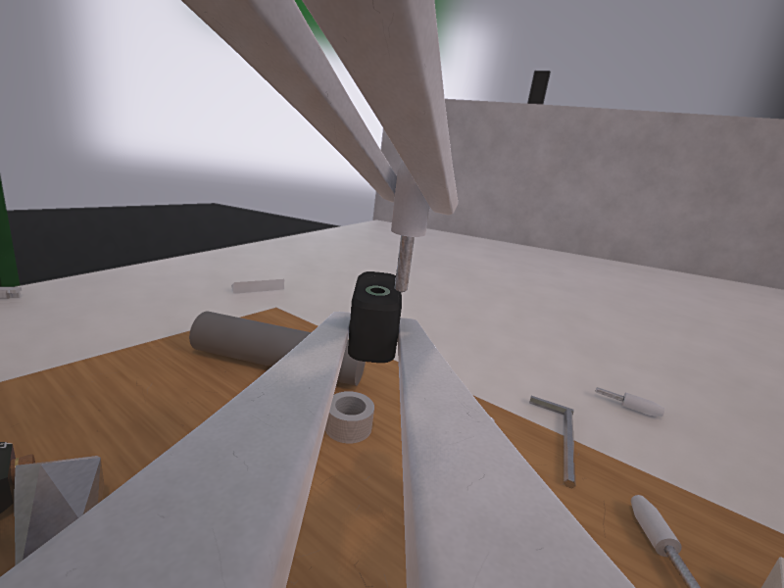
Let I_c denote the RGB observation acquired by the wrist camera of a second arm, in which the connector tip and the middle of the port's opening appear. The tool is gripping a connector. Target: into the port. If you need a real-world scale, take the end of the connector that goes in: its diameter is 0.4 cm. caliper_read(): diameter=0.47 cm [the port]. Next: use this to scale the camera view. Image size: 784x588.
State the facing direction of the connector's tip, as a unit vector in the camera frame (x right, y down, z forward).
[-0.11, 0.92, 0.38]
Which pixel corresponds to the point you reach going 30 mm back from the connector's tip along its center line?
(413, 189)
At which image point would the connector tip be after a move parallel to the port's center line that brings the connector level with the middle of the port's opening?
(399, 300)
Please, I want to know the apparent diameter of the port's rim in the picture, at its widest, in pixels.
15 px
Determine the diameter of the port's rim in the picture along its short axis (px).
6 px
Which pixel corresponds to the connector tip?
(400, 290)
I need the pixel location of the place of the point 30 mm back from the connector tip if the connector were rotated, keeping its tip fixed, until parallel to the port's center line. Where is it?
(413, 189)
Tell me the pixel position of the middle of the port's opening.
(377, 290)
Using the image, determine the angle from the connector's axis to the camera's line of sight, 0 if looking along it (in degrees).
67.4 degrees
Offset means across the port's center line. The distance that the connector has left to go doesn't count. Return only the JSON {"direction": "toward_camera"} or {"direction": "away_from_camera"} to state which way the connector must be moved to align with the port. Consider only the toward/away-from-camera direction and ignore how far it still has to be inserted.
{"direction": "away_from_camera"}
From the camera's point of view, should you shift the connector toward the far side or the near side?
The far side
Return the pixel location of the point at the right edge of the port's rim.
(385, 291)
